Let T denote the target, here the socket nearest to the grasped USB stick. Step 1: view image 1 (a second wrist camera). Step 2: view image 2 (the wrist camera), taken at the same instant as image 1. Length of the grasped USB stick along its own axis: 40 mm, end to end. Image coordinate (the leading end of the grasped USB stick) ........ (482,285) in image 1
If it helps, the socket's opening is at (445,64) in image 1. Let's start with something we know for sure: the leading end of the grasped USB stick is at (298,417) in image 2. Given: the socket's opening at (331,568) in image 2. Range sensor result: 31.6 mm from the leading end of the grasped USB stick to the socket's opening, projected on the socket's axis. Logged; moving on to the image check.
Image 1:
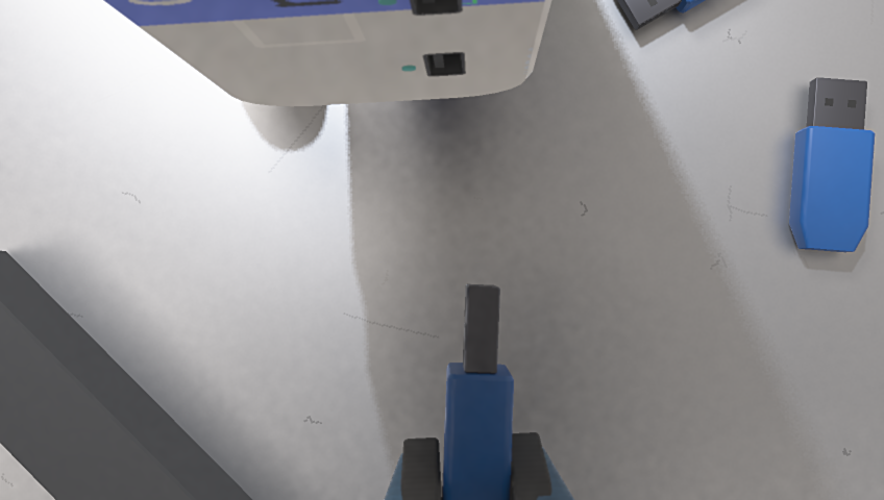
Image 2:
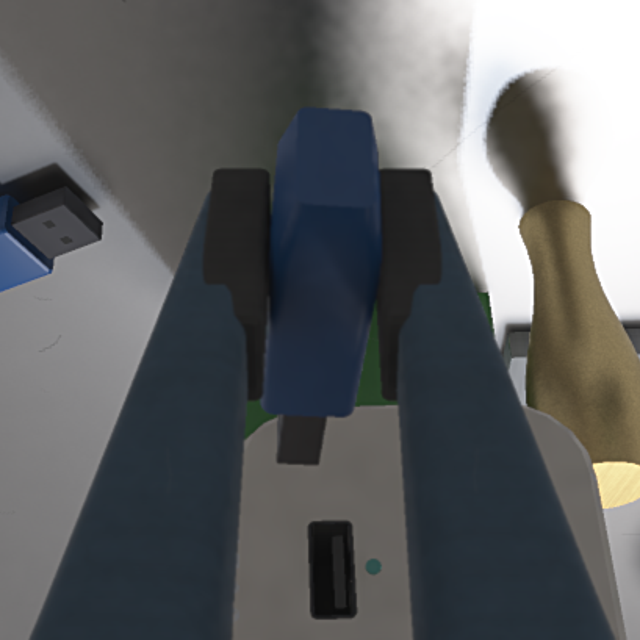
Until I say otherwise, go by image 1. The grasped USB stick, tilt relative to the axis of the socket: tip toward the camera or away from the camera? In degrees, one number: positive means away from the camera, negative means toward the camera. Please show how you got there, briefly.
Tip at (482,285)
30 mm back along its center line: (474,494)
If it were straight, that would be at (493,495)
The difference has a component of 0.9 px away from the camera
At about 1.7 px/mm, that's 0.9 / 1.7 = 0.5 mm
Its rear end leans asin(0.5 / 30) = 1° that way, so its tip points toward the camera
Answer: -1

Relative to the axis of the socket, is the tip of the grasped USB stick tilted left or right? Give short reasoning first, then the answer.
Tip at (482,285)
30 mm back along its center line: (474,494)
If it were straight, that would be at (493,495)
The difference has a component of 19.0 px left
At about 7.0 px/mm, that's 19.0 / 7.0 = 2.7 mm
Its rear end leans asin(2.7 / 30) = 5° that way, so its tip points right
Answer: Right

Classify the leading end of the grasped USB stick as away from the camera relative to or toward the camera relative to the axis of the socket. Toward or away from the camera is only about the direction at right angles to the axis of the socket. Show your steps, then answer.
Image 1: tip at (482,285), socket at (445,64)
Image 2: tip at (298,417), socket at (331,568)
Let g be the gap along the axis, d the offset away from image 1's camera, and s the offset to the right in image 1
s ≈ 3.7 mm
In image 1 it looks 31.3 mm out along the axis: 0.97 g + 0.24 d = 31.3
In image 2 it looks 15.7 mm out along the axis: 0.43 g + 0.9 d - 0.04 s = 15.7
Solving: g = 31.7 mm, d = 2.5 mm
Answer: Away

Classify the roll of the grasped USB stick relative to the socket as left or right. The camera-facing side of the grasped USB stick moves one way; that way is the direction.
Right

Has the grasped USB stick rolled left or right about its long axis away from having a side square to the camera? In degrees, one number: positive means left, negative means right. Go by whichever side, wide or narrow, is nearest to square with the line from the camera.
-3

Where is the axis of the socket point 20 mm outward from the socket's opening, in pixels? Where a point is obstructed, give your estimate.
(452,204)

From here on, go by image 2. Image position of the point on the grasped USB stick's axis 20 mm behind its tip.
(314,303)

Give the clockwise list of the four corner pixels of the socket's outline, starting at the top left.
(311,524), (348,523), (353,614), (314,616)

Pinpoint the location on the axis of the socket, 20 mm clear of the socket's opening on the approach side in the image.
(332,490)

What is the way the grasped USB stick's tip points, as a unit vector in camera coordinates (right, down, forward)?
[-0.09, 0.63, 0.77]

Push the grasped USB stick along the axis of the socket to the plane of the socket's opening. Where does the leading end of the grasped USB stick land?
(301,550)

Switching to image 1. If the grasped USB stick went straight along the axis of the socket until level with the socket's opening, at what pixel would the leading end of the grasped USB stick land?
(471,67)

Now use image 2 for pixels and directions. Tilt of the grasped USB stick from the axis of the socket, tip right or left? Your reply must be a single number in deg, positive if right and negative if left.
-5

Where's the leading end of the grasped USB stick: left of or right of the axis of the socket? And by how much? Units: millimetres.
Left, 3.7 mm
